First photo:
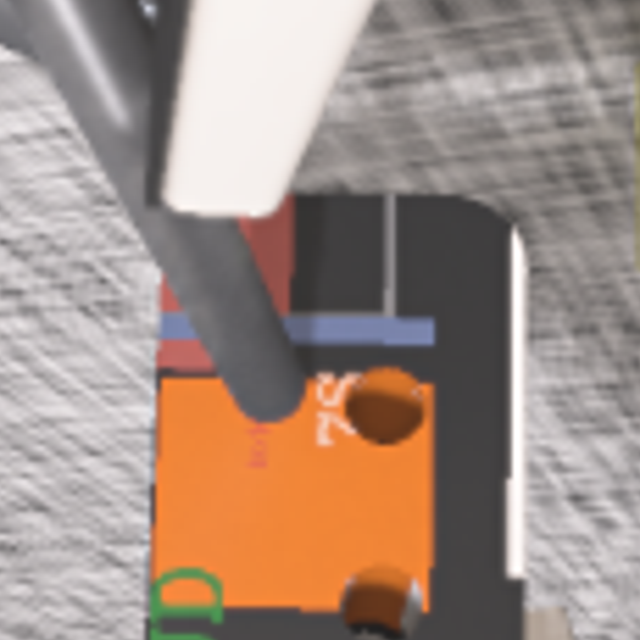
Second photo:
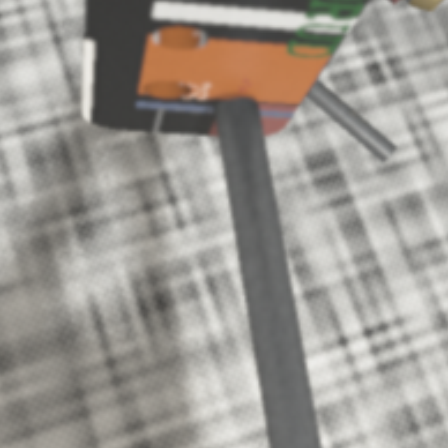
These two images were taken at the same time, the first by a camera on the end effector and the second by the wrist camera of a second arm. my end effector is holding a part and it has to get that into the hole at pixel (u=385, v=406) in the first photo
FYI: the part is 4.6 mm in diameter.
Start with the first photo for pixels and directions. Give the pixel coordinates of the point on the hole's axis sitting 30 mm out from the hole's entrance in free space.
(430, 189)
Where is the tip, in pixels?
(269, 387)
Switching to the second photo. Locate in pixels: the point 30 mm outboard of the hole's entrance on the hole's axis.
(154, 404)
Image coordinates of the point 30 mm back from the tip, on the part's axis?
(289, 414)
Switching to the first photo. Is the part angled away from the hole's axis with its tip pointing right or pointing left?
right
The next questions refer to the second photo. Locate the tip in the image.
(236, 106)
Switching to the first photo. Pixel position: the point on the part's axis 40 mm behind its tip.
(136, 121)
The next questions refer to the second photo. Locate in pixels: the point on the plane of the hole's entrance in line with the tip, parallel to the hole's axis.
(236, 97)
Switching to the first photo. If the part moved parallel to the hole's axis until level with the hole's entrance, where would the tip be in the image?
(269, 393)
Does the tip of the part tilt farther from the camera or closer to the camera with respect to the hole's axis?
farther
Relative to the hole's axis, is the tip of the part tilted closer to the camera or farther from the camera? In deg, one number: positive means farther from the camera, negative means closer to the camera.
4.7
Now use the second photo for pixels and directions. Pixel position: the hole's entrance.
(167, 89)
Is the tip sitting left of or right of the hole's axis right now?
right
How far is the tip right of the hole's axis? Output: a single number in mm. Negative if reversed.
6.9
